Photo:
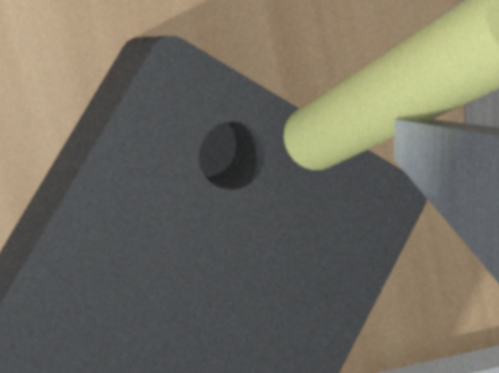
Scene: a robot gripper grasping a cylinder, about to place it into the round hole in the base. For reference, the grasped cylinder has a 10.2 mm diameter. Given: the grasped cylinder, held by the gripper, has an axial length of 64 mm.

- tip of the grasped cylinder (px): (315, 137)
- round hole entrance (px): (232, 155)
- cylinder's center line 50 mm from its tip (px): (464, 54)
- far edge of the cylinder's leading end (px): (345, 145)
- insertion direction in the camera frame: [-0.38, 0.00, 0.93]
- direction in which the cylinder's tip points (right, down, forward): [-0.37, 0.27, 0.89]
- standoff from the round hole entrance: 2.9 mm
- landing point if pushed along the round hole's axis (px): (309, 135)

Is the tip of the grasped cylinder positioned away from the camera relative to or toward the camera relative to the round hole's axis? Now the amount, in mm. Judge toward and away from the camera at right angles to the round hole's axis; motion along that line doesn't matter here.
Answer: away, 11.0 mm

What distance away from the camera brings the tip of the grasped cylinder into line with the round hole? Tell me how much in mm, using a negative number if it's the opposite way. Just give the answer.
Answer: -11.0

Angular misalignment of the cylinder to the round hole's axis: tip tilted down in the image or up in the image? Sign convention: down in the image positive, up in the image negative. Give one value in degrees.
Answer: 15

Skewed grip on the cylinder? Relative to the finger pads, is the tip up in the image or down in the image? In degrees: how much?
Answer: down, 15°
